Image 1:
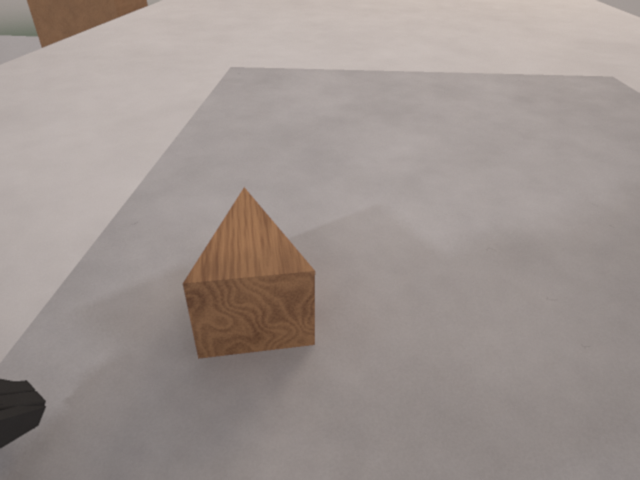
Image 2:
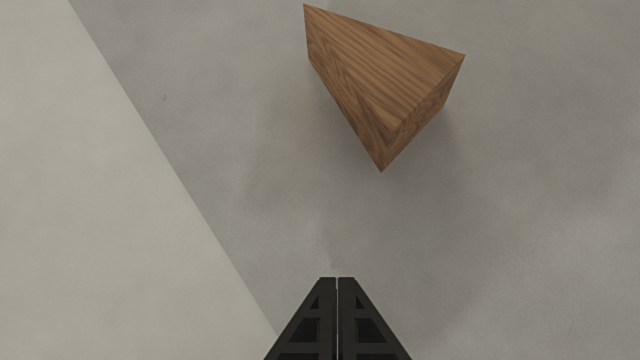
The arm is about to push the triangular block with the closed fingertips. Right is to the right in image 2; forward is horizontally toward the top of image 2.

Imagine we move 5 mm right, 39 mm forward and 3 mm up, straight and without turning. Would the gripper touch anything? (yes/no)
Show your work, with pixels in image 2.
Path of the gripper's tip: [337, 286] to [350, 173]
Height above the table: 8 mm to 11 mm
Nothing is in the way.
Answer: no

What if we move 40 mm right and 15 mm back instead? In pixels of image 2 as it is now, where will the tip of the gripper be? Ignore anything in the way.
[466, 333]
